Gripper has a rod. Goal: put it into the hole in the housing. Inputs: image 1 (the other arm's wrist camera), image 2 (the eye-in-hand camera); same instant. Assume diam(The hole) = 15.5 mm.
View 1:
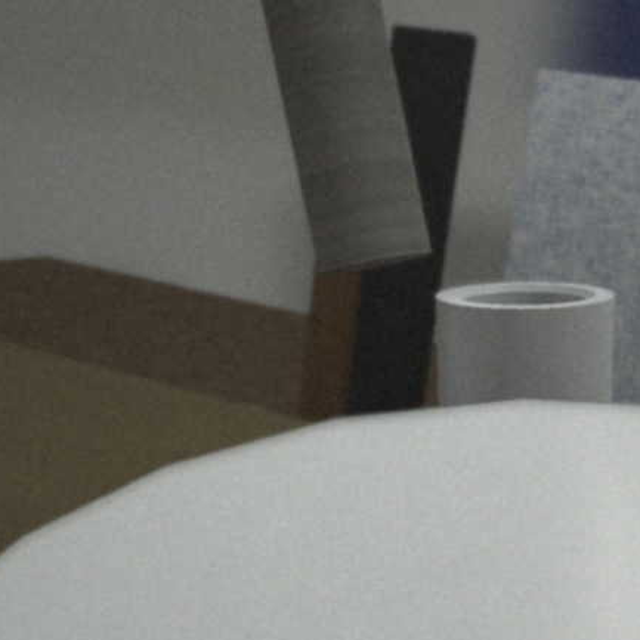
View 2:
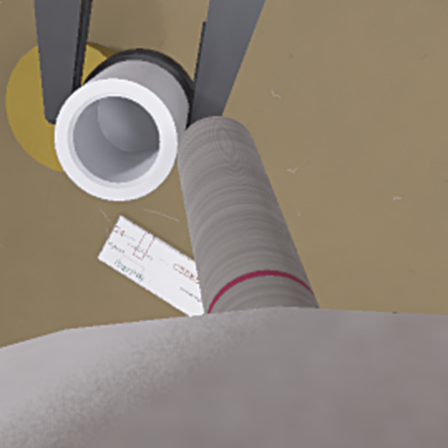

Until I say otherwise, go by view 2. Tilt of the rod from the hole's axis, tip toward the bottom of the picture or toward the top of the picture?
up
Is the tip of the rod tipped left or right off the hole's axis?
left
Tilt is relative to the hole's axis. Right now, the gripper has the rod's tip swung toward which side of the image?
Left
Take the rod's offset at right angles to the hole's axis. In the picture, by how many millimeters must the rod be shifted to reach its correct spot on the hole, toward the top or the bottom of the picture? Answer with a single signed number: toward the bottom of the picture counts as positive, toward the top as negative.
-1.2 mm
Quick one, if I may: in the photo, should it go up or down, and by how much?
Up, 1.2 mm
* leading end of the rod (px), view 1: (375, 263)
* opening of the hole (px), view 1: (524, 294)
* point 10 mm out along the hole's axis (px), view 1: (524, 210)
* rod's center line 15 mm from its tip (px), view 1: (349, 138)
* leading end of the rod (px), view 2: (216, 154)
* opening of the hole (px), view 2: (115, 141)
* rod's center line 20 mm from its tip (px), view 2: (230, 204)
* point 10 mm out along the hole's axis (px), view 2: (106, 154)
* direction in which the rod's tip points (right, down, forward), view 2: [-0.11, -0.49, 0.86]
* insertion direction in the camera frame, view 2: [0.05, -0.35, 0.94]
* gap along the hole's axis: 4.1 mm
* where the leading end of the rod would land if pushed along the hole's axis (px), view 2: (217, 149)
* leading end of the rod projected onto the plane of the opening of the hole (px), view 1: (377, 297)
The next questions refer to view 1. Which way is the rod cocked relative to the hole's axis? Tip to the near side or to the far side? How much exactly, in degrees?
8.6 degrees to the near side
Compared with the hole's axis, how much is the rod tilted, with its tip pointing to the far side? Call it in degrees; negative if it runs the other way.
-8.6
